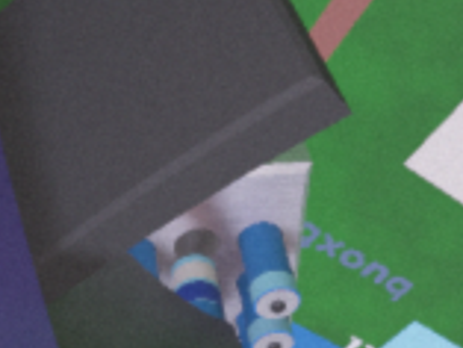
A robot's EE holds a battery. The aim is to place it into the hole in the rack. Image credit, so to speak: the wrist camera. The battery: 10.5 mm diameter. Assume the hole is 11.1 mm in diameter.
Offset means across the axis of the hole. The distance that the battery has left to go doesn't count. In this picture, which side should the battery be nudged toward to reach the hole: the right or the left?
It should be nudged toward the right.
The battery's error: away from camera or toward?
Away from the camera.
